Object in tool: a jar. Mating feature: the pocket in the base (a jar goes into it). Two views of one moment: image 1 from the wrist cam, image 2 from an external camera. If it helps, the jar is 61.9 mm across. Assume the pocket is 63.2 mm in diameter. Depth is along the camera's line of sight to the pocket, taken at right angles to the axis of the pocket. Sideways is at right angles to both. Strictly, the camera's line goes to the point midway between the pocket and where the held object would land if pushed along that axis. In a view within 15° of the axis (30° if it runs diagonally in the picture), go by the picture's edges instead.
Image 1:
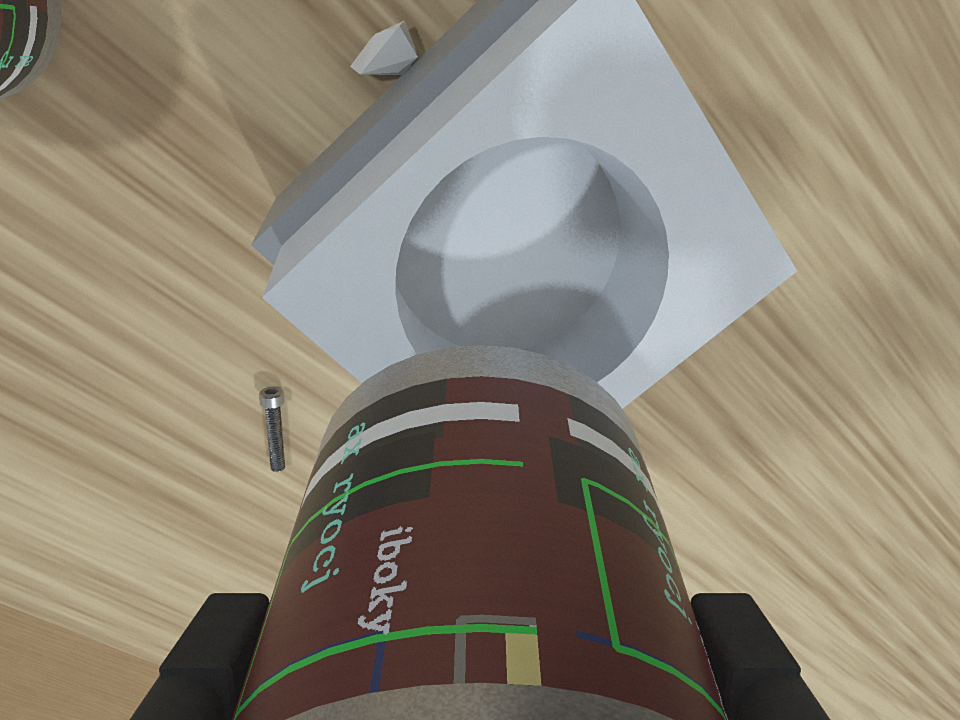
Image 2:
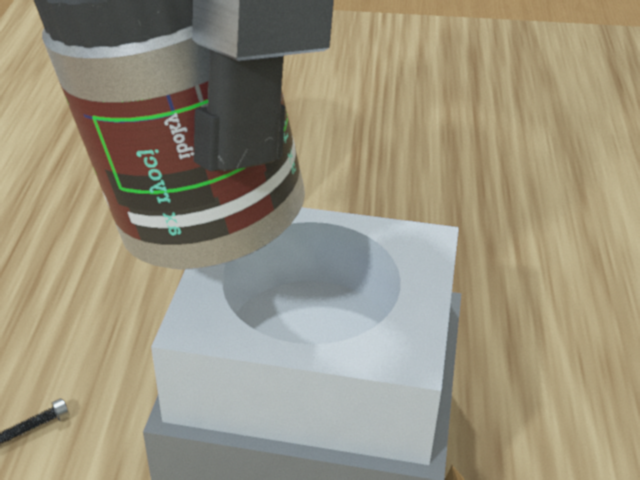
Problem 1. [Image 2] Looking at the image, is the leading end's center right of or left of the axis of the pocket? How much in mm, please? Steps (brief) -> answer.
Leading end at (214,212), pocket at (311,278)
Gap along the axis ≈ 31.6 mm
Pushed straight in, it lands at (219,282)
Its miss has a component of 92.5 px left
Scale that way ≈ 2.84 px/mm
Offset = 92.5 / 2.84 = 32.6 mm
So: 32.6 mm left
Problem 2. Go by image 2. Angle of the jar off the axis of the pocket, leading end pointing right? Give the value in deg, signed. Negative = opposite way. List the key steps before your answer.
Leading end at (214,212)
50 mm back along its center line: (171,77)
If it were straight, that would be at (204,79)
The difference has a component of 33.2 px left
At about 3.42 px/mm, that's 33.2 / 3.42 = 9.7 mm
Its rear end leans asin(9.7 / 50) = 11° that way, so its leading end points right
So: 11
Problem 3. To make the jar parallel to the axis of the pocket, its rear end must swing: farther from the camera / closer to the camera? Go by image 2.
Closer
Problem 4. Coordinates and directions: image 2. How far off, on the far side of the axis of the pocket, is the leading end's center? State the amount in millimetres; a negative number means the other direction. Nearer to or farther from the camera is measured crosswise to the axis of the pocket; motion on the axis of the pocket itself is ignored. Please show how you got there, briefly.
Image 2: leading end at (214,212), pocket at (311,278)
Image 1: leading end at (479,473), pocket at (536,284)
Let g be the gap along the axis, d the offset away from image 2's camera, and s the offset to the right in image 2
s ≈ -32.6 mm
In image 2 it looks 21.0 mm out along the axis: 0.73 g + 0.68 d + 0.05 s = 21.0
In image 1 it looks 22.9 mm out along the axis: 0.42 g - 0.86 d - 0.28 s = 22.9
Solving: g = 31.6 mm, d = -0.6 mm
So: -0.6
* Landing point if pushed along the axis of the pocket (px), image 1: (457,394)
